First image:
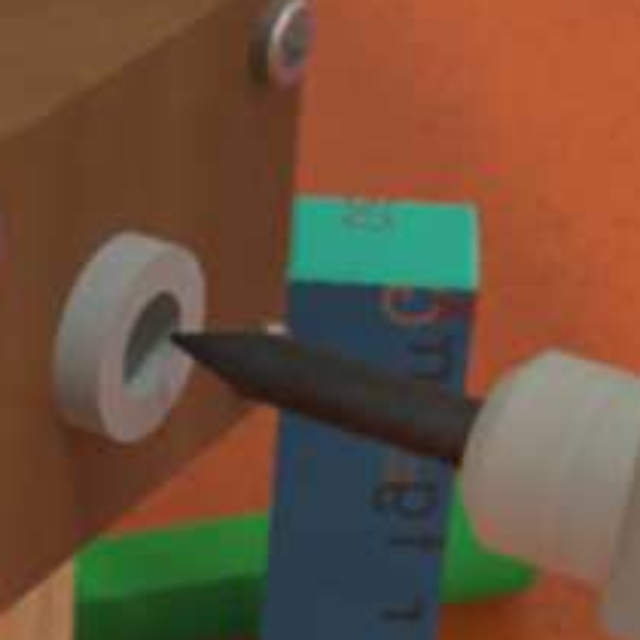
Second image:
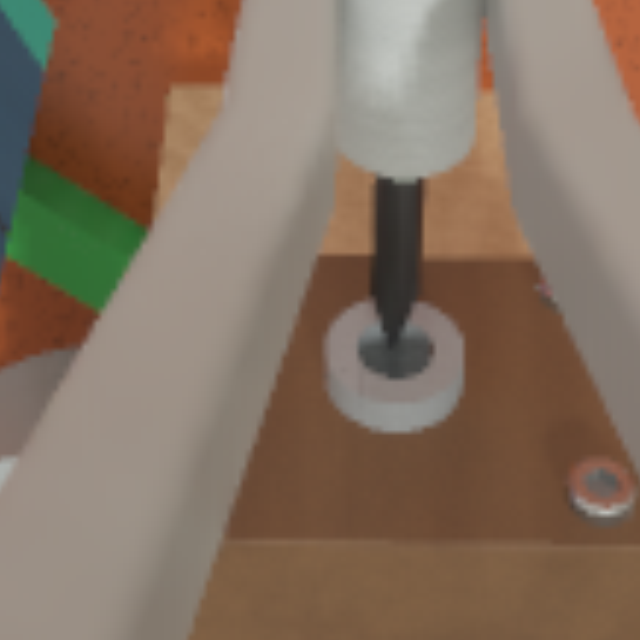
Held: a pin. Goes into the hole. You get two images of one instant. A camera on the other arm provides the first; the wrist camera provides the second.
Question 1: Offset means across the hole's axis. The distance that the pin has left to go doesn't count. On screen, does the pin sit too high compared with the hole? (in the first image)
Yes
